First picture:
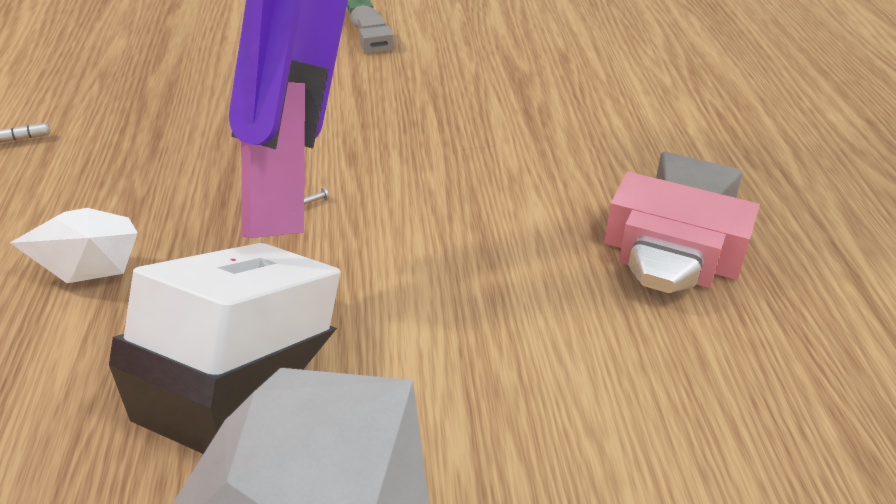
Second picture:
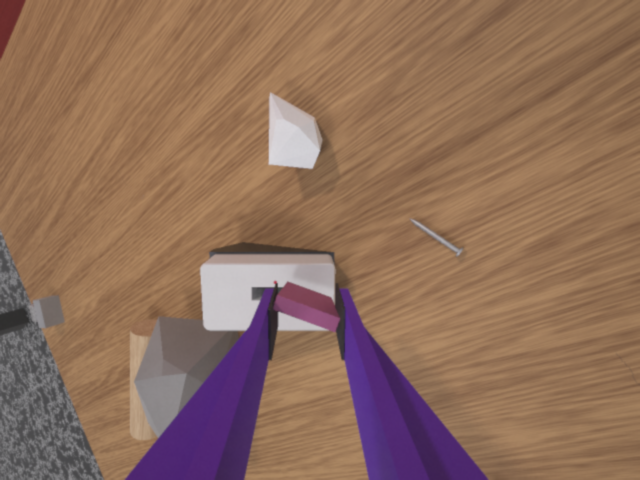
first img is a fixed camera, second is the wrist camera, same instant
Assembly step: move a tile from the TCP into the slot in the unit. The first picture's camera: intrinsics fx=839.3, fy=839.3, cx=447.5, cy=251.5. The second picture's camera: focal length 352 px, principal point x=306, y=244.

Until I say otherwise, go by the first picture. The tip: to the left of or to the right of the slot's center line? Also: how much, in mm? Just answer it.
7 mm right

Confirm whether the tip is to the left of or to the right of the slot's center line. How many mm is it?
7 mm right

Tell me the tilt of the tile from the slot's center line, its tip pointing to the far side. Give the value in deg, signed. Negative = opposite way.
-6

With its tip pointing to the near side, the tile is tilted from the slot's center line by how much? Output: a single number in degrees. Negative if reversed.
6

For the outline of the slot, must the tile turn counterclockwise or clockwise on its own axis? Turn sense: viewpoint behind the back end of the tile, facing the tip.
Counterclockwise

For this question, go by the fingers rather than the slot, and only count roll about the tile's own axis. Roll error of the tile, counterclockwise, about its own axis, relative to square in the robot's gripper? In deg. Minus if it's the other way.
-20

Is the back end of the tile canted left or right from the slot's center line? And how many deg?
10 degrees left

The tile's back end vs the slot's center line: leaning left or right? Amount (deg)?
10 degrees left

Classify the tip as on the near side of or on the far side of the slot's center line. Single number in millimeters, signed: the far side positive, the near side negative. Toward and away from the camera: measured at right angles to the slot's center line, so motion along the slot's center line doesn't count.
17

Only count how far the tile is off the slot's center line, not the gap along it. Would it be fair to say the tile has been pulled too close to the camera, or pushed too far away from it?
pushed
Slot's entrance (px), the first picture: x=248, y=265
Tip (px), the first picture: x=273, y=234
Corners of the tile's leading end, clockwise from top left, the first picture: x=241, y=236, x=294, y=231, x=303, y=232, x=250, y=238
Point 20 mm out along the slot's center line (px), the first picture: x=257, y=212
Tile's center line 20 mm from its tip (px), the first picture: x=273, y=182
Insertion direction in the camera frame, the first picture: [-0.22, 0.95, 0.22]
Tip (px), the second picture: x=307, y=294
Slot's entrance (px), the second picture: x=275, y=293
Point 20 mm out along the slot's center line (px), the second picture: x=272, y=306
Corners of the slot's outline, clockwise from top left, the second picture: x=251, y=287, x=299, y=287, x=299, y=300, x=251, y=300
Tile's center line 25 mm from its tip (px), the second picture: x=307, y=300
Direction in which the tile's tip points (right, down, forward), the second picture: [0.01, 0.01, 1.00]
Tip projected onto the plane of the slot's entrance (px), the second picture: x=307, y=288
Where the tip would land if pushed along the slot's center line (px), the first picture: x=269, y=256

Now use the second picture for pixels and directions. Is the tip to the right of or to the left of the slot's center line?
Right
